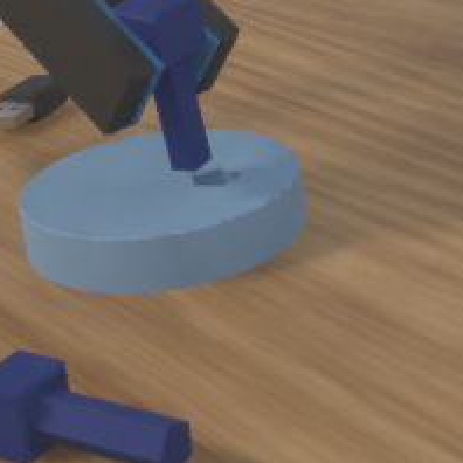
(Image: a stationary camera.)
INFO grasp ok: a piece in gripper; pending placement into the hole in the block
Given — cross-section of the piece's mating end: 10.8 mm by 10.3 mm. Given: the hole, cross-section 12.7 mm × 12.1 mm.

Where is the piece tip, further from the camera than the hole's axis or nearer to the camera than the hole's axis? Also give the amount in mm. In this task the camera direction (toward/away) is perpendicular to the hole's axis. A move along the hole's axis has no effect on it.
Nearer, 1.9 mm

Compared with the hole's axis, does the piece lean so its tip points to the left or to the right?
Right

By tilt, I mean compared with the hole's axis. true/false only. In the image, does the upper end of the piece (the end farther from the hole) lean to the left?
true

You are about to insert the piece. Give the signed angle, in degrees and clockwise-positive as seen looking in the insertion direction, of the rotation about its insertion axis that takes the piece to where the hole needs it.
-10.9°

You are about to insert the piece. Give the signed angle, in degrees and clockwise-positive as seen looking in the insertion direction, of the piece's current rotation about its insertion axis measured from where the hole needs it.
+10.9°

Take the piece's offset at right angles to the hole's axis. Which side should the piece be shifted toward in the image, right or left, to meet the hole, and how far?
Right, 5.6 mm

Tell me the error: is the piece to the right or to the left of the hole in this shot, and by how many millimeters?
To the left, 5.6 millimeters

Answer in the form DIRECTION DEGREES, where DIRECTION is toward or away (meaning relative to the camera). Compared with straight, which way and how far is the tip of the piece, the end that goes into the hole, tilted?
away 10.1

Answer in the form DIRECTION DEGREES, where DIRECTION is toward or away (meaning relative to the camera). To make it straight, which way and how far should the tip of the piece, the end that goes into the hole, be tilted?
toward 10.1

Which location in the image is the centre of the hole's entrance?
[215, 176]

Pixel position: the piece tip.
[190, 161]

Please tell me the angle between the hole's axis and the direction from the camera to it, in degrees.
68.7 deg

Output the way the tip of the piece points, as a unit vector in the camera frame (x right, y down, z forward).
[0.21, 0.87, 0.45]

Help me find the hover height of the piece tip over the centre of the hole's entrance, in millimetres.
5.9 mm

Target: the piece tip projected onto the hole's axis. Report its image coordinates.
[212, 155]

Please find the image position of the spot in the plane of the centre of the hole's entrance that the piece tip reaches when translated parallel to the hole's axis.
[194, 182]
